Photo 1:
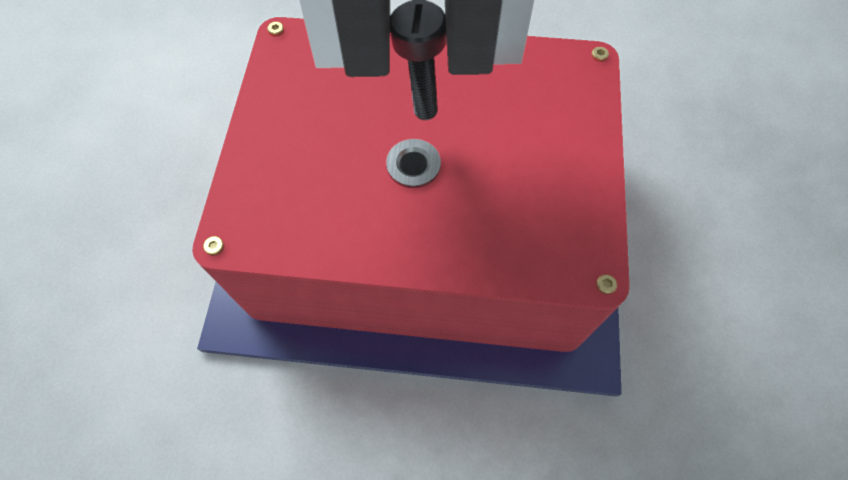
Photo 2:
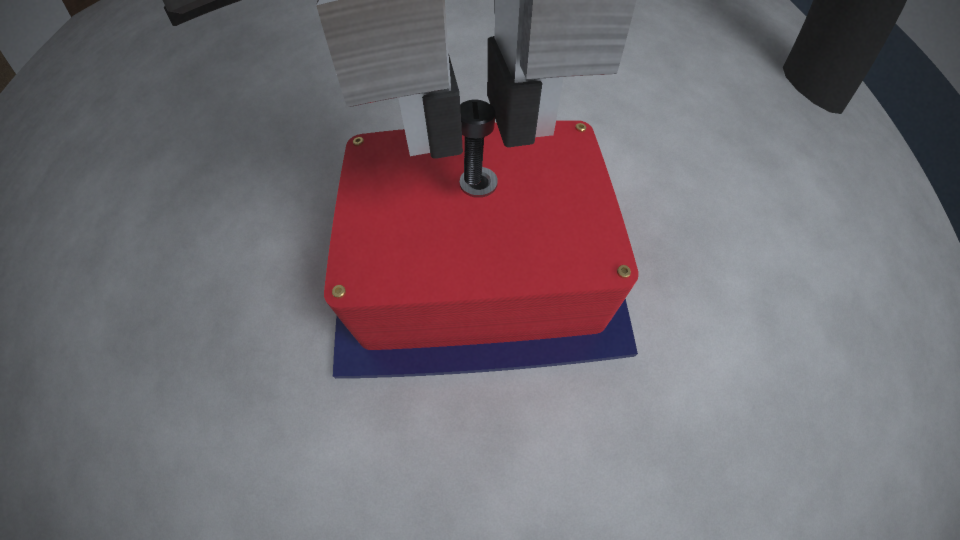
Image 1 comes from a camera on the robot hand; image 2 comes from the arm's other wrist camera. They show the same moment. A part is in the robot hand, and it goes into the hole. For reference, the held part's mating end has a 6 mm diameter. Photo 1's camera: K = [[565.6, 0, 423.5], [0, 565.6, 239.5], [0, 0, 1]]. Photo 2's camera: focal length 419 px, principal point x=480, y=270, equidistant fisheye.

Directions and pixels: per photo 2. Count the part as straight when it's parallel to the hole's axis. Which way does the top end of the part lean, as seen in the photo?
Right

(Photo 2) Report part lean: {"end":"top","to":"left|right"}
{"end":"top","to":"right"}

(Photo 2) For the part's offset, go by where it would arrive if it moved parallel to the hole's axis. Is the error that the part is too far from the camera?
No

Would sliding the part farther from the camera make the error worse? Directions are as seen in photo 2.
No

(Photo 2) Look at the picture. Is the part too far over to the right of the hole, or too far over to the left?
left

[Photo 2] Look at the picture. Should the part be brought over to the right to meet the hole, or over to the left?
right

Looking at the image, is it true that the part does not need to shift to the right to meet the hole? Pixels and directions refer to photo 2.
No
